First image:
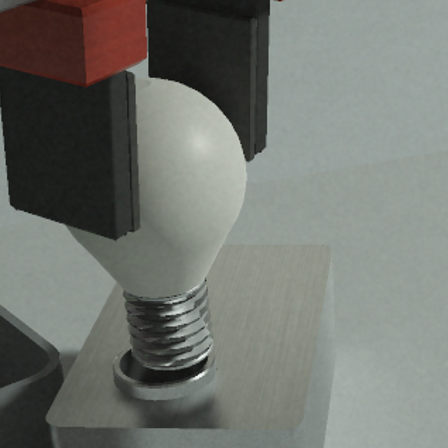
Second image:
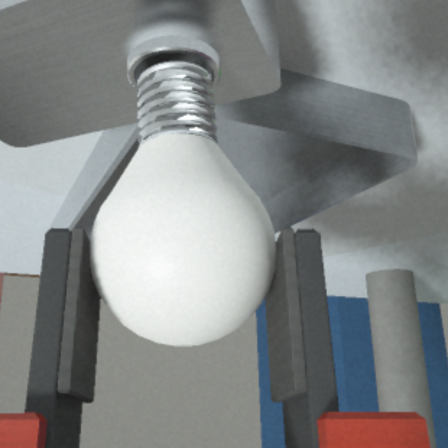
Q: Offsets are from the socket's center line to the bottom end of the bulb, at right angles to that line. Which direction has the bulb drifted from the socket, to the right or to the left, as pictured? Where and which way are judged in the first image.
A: It has drifted to the right.
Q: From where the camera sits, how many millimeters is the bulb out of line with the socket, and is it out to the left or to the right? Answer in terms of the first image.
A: 2.2 mm, to the right
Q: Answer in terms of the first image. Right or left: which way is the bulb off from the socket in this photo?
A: It's off to the right.
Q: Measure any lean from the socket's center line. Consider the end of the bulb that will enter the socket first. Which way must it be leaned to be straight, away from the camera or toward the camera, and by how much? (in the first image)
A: Toward the camera, 3°
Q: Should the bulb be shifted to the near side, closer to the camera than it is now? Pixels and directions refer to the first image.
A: No
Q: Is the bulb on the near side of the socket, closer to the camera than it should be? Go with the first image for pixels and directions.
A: Yes
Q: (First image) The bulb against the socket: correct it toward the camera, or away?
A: away
